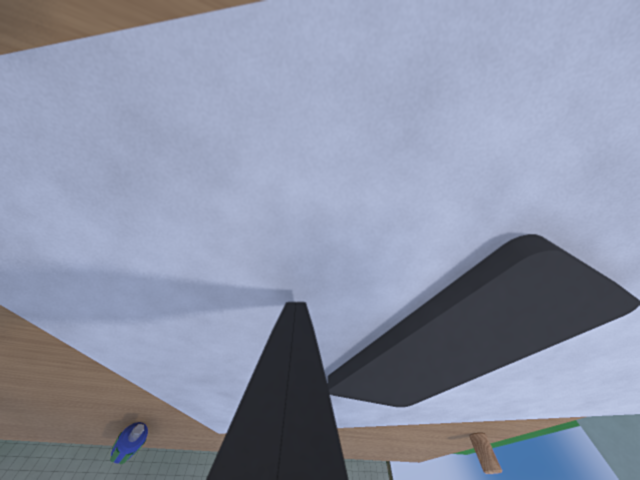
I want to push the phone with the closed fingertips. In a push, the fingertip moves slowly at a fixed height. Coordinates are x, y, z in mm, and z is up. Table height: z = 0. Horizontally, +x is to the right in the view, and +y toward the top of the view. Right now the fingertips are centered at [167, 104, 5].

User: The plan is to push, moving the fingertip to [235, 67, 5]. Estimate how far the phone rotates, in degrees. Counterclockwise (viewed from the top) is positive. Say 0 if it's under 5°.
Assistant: 0

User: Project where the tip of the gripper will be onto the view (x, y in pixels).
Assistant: [422, 345]

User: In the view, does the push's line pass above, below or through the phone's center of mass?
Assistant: Through it

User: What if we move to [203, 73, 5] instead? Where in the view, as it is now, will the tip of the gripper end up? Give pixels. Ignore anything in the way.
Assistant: [367, 341]

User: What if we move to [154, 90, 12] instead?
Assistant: [272, 335]
